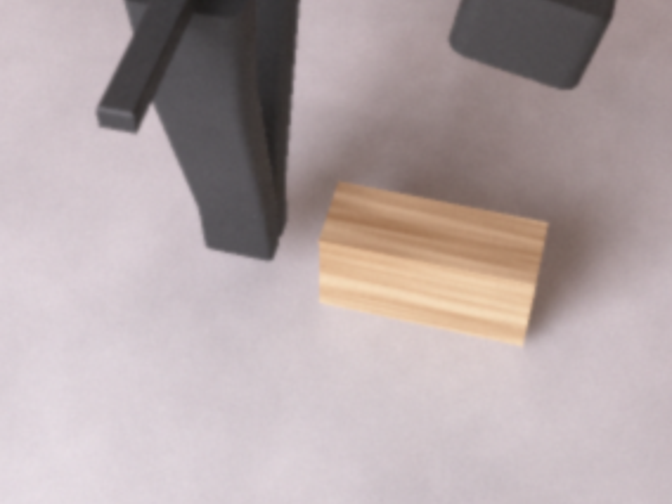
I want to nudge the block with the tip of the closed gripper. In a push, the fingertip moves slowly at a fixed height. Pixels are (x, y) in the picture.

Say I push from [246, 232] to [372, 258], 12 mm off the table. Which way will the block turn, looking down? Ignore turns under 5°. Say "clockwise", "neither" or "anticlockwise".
neither
